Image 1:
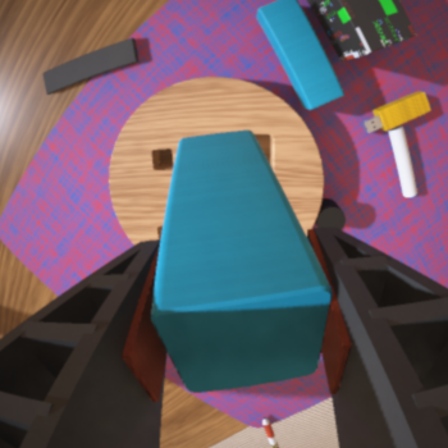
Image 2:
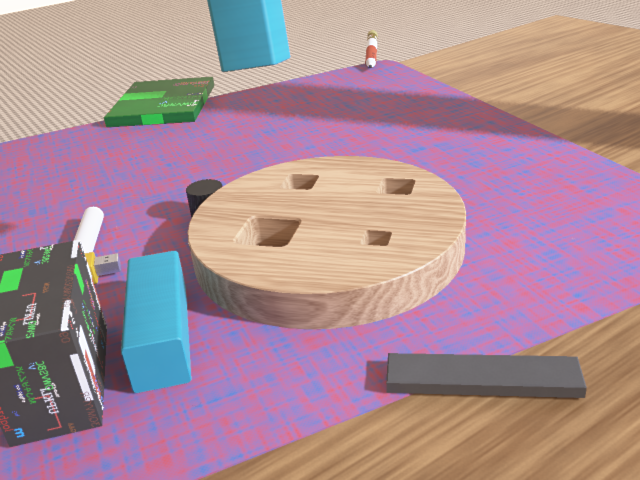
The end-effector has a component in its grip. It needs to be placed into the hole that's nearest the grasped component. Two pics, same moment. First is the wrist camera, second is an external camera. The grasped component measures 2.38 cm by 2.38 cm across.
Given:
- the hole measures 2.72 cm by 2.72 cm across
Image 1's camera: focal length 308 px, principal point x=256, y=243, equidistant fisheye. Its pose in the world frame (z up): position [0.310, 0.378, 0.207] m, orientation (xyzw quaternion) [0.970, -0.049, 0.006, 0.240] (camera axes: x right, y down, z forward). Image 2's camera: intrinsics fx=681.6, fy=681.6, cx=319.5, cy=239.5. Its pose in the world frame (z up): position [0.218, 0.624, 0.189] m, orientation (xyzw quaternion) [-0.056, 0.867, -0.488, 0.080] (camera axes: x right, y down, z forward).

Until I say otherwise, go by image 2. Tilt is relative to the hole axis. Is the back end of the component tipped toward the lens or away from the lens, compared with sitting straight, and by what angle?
Away from the lens, 12°
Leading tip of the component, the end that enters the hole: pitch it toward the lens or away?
Away
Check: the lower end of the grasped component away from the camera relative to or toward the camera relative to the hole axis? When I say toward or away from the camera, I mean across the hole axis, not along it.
Toward
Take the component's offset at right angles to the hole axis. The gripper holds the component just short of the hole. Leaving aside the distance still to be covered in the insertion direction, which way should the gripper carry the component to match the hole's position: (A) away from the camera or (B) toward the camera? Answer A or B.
A
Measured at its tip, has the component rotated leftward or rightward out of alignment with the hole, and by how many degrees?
Rightward, 3°
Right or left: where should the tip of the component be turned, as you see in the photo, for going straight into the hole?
left
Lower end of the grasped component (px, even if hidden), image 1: x=219, y=167
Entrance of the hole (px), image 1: x=250, y=156
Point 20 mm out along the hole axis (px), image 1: x=251, y=163
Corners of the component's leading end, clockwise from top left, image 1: x=179, y=139, x=252, y=130, x=256, y=193, x=190, y=202
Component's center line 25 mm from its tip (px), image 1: x=225, y=205
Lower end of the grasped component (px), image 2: x=256, y=65
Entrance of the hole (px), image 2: x=267, y=230
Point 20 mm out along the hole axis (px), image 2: x=262, y=195
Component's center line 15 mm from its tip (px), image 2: x=250, y=27
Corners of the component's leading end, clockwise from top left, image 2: x=221, y=72, x=240, y=65, x=290, y=58, x=275, y=64
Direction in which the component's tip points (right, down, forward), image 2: [0.16, 0.93, 0.33]
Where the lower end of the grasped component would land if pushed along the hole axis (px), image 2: x=281, y=247
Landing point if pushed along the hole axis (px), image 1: x=231, y=133
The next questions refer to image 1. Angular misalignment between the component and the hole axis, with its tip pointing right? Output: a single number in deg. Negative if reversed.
-7
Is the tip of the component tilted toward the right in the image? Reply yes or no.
no
